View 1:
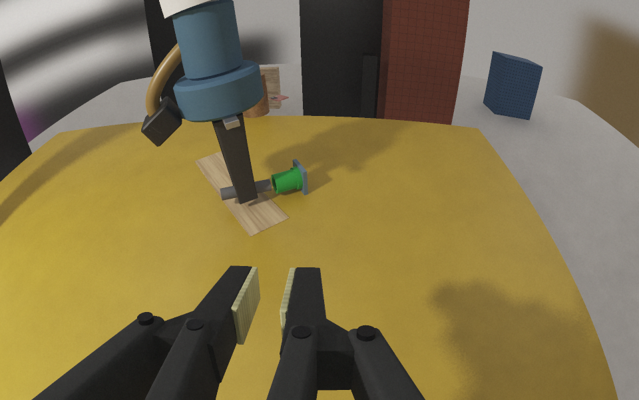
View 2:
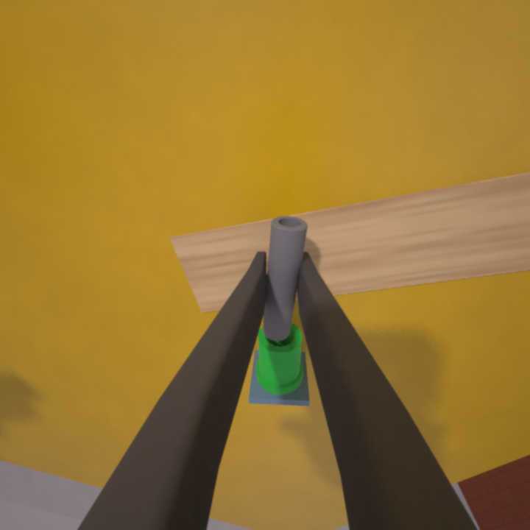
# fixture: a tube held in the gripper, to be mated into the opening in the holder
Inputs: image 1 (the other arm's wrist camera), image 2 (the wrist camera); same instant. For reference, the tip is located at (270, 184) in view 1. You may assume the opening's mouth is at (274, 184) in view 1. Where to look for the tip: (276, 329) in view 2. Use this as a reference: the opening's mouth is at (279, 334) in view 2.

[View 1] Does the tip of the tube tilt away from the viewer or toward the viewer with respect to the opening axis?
Toward
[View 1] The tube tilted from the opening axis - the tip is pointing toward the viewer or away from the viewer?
Toward
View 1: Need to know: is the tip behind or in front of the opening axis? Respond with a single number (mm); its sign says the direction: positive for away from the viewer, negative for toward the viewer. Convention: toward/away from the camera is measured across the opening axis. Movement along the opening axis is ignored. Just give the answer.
-2.8
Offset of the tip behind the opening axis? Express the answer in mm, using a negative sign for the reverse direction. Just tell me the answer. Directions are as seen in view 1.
-2.8
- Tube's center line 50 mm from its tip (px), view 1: (226, 193)
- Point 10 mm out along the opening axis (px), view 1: (266, 186)
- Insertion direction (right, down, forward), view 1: [0.90, -0.28, 0.34]
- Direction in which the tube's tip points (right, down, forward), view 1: [0.93, -0.20, 0.31]
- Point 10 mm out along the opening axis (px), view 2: (280, 320)
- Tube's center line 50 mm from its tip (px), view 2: (287, 238)
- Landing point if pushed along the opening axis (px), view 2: (276, 338)
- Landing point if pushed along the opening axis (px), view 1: (274, 183)
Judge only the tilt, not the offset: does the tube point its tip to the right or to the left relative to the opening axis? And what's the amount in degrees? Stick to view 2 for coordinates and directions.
Left, 5°
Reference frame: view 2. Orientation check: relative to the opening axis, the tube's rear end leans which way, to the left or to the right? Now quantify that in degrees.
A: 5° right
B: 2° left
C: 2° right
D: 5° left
A
